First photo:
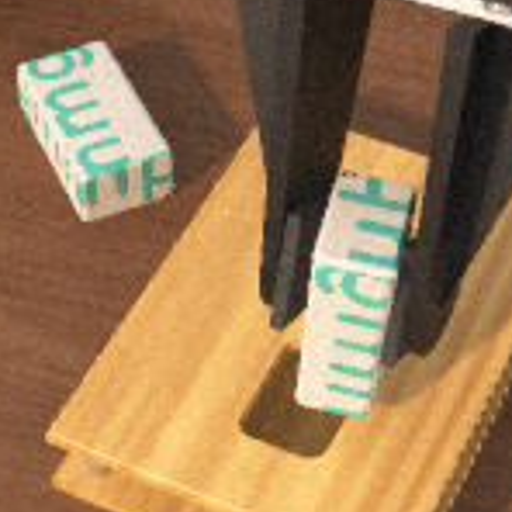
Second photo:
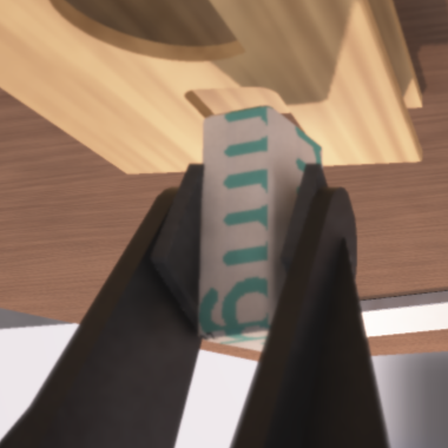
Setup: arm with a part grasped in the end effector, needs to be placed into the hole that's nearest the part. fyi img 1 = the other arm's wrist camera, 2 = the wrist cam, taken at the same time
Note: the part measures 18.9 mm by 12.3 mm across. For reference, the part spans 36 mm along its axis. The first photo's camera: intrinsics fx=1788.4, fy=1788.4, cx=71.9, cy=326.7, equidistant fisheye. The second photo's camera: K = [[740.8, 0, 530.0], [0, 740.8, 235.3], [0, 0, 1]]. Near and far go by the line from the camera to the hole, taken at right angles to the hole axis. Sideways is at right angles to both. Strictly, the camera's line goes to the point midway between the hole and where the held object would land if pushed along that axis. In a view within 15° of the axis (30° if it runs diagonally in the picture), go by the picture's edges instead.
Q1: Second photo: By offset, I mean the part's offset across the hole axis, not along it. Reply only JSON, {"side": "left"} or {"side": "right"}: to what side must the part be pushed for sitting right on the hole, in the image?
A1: {"side": "left"}
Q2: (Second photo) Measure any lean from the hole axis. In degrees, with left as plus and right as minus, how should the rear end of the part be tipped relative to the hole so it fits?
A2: +3°
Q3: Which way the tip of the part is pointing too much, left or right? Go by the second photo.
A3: It points too much to the left.
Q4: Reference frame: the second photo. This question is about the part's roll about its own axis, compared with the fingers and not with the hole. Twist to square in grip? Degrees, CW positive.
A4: +11°
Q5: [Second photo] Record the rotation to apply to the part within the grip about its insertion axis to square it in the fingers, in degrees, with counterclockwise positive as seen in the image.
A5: -11°
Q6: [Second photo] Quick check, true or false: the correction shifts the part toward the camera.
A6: False
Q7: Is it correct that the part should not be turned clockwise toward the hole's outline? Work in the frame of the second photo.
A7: No
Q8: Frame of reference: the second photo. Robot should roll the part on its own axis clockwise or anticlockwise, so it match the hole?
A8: clockwise
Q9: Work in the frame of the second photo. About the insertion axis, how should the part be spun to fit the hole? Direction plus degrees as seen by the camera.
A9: CW 11°
